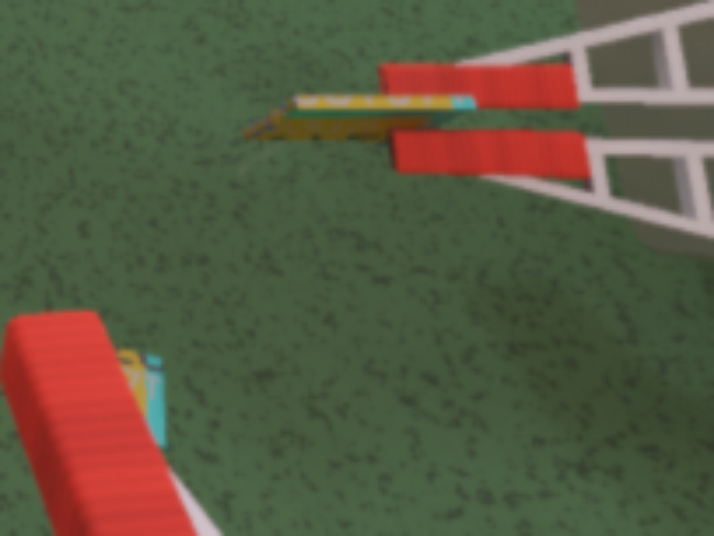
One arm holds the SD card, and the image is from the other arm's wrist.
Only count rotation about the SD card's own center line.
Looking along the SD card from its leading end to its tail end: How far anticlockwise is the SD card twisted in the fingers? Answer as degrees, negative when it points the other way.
18
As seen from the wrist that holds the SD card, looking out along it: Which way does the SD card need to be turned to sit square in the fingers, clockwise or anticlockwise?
anticlockwise
